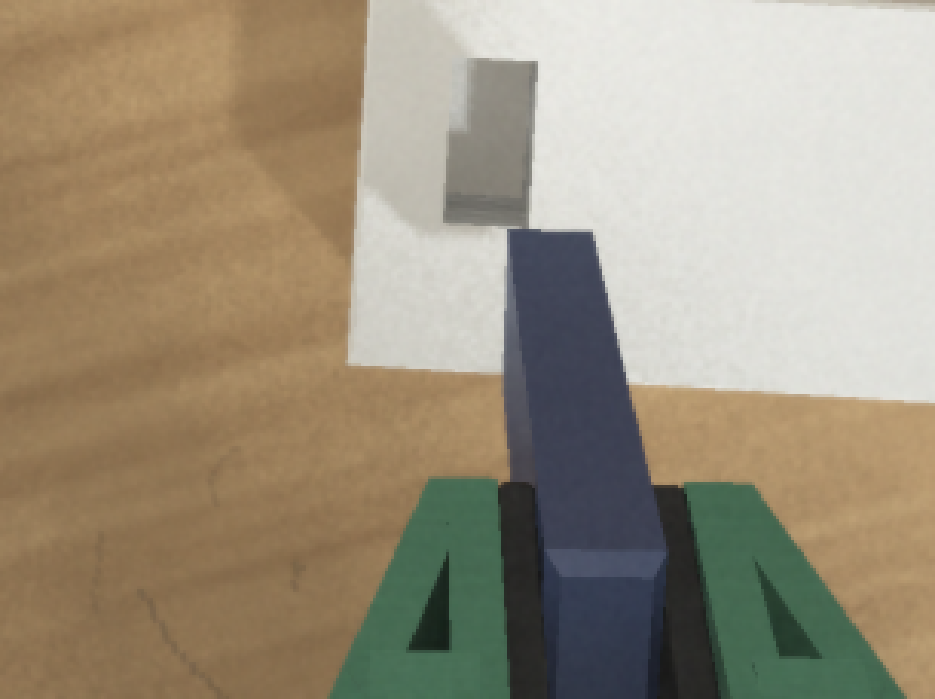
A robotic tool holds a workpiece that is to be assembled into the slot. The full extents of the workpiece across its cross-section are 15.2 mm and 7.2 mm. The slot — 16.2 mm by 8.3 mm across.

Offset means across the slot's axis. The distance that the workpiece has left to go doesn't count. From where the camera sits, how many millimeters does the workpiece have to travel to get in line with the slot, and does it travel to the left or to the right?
2 mm, to the left

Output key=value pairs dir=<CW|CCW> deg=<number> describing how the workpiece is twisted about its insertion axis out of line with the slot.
dir=CCW deg=2.3

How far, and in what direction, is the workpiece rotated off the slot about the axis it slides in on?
2.3 degrees counterclockwise

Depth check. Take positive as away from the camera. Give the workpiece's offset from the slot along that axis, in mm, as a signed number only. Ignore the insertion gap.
+11

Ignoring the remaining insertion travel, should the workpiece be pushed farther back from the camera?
No.

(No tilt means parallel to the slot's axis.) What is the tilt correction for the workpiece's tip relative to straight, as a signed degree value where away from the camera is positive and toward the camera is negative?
+11.6°
